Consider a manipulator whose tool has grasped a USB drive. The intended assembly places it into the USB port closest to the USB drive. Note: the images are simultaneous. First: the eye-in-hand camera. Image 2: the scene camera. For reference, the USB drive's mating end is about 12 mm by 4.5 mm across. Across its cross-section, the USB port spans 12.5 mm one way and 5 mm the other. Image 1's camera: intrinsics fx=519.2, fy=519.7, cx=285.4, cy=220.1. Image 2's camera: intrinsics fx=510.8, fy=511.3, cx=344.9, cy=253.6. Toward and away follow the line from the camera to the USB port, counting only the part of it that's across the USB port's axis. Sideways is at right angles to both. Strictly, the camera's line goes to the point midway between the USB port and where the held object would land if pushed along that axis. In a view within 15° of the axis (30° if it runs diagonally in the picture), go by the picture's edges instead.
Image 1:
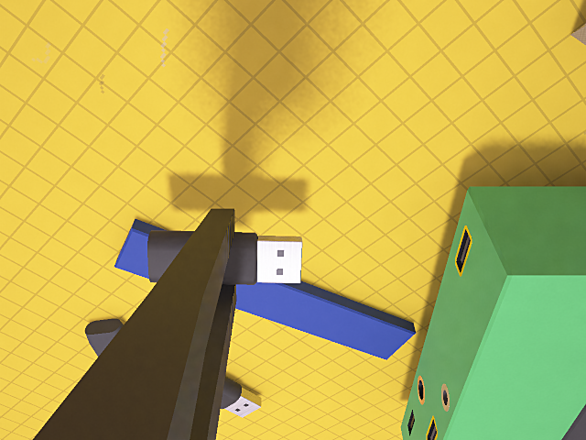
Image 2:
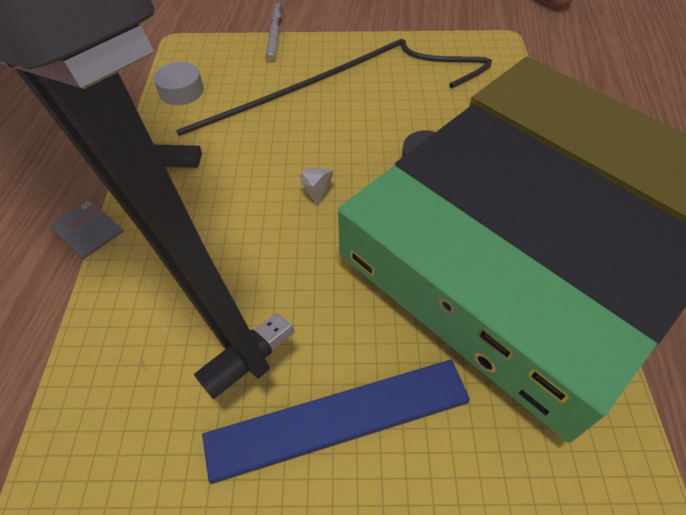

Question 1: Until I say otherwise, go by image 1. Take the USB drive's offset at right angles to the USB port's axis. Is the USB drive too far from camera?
No

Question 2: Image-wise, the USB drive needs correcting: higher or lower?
Higher

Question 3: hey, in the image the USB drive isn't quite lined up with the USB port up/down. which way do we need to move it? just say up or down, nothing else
up
